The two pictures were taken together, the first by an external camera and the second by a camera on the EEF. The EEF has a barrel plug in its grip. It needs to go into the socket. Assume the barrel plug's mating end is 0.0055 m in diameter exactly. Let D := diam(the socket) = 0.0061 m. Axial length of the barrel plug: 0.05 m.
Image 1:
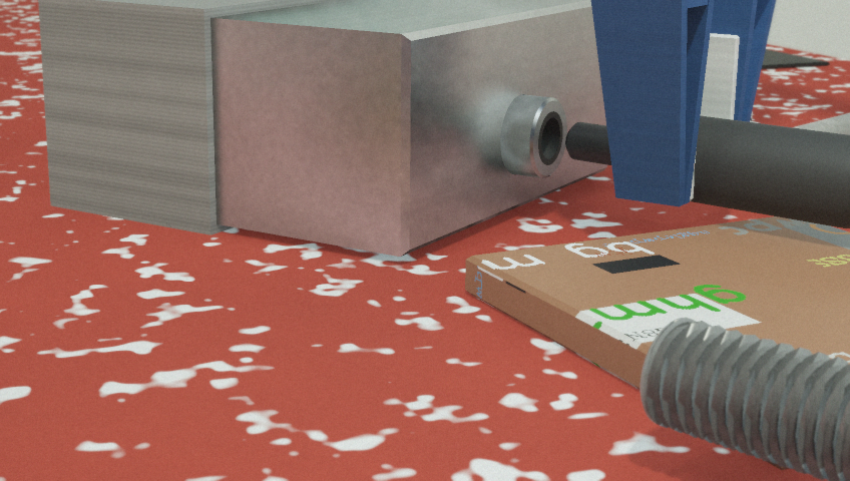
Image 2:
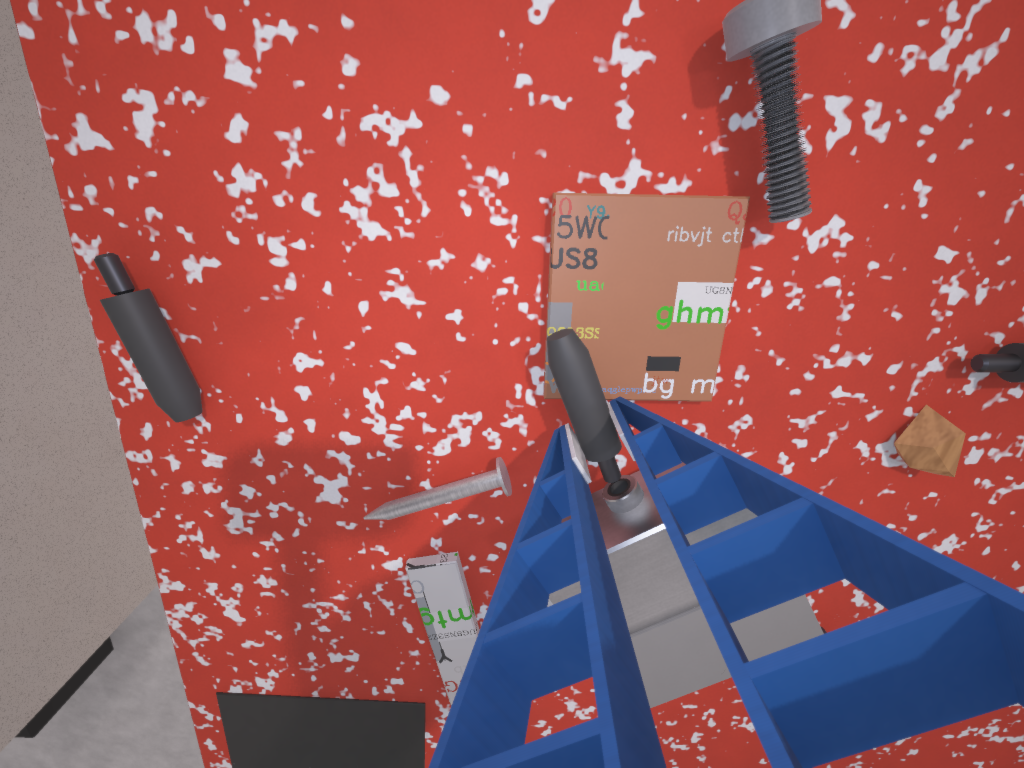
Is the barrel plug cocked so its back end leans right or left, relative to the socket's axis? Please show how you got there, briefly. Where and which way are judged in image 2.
Tip at [613, 479]
30 mm back along its center line: [582, 396]
If it were straight, that would be at [567, 402]
The difference has a component of 16.2 px right
At about 3.47 px/mm, that's 16.2 / 3.47 = 4.7 mm
Its back end leans asin(4.7 / 30) = 9° that way, so its tip points left
So: Right
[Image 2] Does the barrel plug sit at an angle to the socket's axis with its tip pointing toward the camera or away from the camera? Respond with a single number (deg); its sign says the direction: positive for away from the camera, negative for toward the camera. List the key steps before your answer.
If it were straight, the barrel plug would be seen about 56° from end-on
It's seen about 55° from end-on
Its back end leans 56 - 55 = 1° toward the camera, so its tip points away from the camera
So: 1
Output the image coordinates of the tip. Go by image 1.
[573, 140]
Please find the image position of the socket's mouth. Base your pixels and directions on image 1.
[550, 138]
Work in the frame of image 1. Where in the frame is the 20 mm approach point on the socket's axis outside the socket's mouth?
[679, 153]
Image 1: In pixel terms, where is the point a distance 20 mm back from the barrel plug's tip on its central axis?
[694, 158]
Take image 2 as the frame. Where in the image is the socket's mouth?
[618, 487]
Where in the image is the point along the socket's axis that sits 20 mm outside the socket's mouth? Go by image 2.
[589, 438]
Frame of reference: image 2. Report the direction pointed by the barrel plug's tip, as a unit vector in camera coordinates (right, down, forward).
[0.37, 0.87, 0.34]
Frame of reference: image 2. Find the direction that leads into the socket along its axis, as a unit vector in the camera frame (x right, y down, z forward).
[0.51, 0.80, 0.31]
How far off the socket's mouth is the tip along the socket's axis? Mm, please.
3.5 mm
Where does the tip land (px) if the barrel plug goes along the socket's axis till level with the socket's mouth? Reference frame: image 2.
[618, 487]
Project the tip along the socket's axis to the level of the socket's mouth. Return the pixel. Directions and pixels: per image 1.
[551, 137]
